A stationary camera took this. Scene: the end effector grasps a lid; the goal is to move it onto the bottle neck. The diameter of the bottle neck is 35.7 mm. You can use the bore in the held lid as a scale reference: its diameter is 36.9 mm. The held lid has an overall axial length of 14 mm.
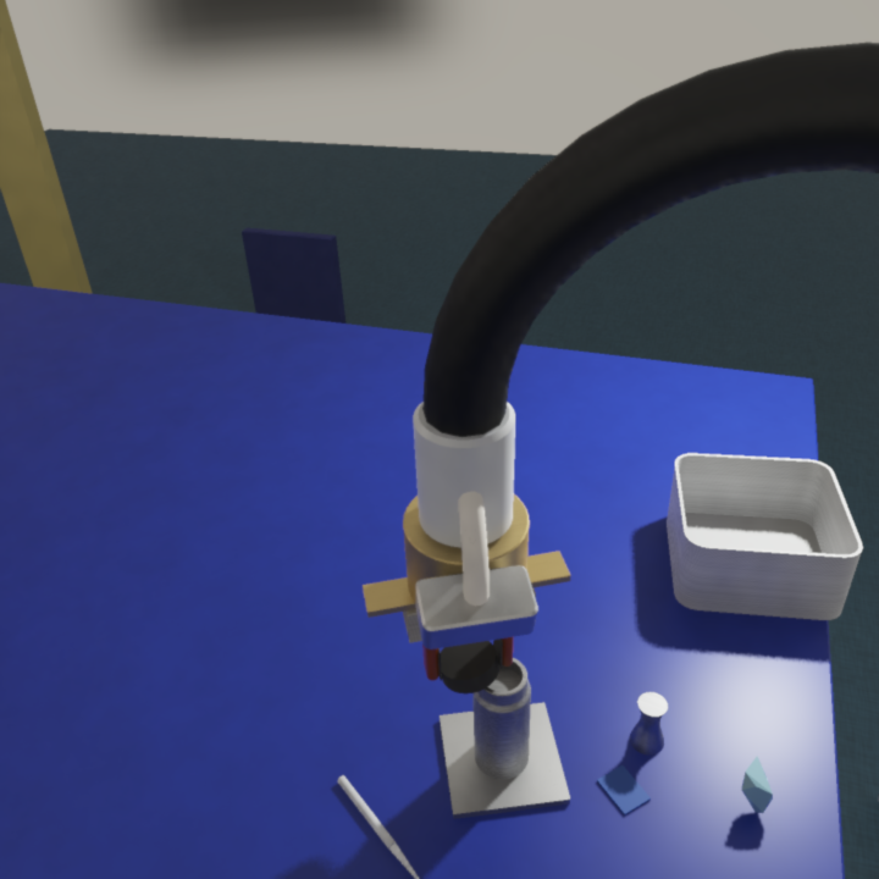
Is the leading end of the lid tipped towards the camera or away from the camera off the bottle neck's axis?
towards
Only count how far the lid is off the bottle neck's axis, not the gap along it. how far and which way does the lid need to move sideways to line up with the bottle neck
21.9 mm right
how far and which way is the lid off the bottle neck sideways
21.9 mm left
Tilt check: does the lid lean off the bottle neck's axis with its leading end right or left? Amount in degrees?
10° right
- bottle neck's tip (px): x=501, y=674
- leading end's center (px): x=470, y=671
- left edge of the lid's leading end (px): x=441, y=674
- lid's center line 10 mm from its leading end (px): x=467, y=660
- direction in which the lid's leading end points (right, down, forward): [0.21, 0.85, 0.49]
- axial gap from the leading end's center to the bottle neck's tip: 3.9 mm
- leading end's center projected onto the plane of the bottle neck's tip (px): x=470, y=674
